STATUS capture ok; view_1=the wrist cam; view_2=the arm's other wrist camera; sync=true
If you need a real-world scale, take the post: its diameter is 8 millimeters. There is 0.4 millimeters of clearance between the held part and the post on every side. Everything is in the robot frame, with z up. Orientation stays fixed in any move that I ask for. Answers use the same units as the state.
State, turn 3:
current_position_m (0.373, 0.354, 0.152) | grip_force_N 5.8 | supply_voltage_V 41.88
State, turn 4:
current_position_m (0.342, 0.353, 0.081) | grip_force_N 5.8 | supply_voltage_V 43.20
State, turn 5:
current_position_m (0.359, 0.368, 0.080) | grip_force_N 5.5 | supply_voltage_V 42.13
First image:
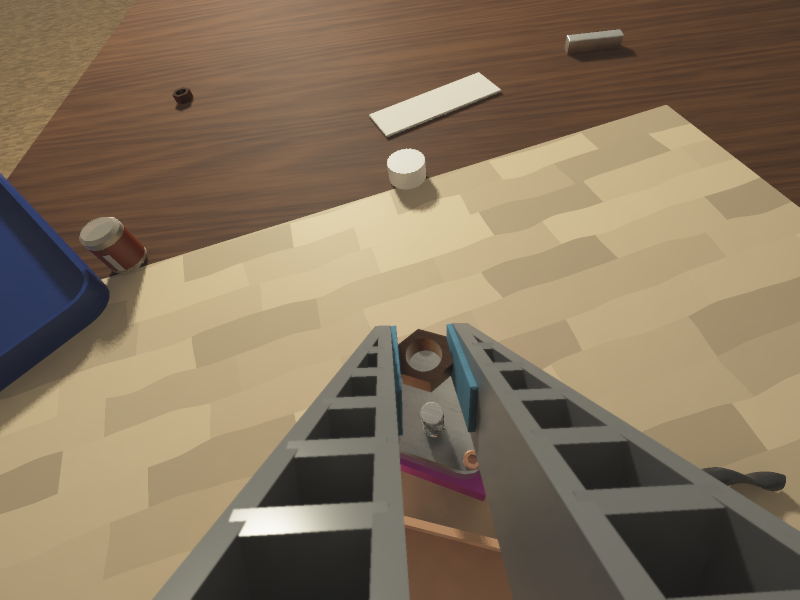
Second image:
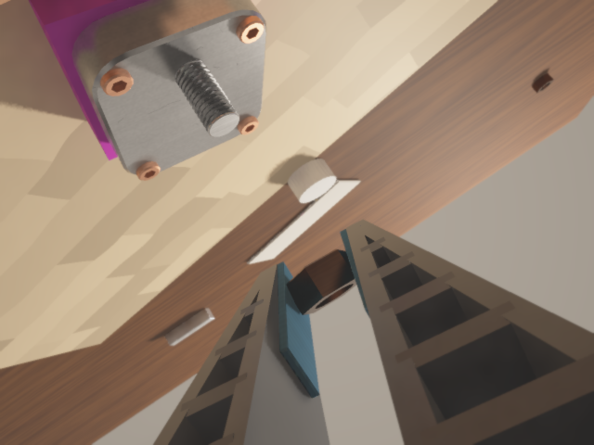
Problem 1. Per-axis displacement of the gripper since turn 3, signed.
(-0.014, 0.014, -0.072)

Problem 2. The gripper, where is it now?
(0.359, 0.368, 0.080)

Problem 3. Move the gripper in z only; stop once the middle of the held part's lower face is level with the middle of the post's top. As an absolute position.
(0.359, 0.368, 0.043)
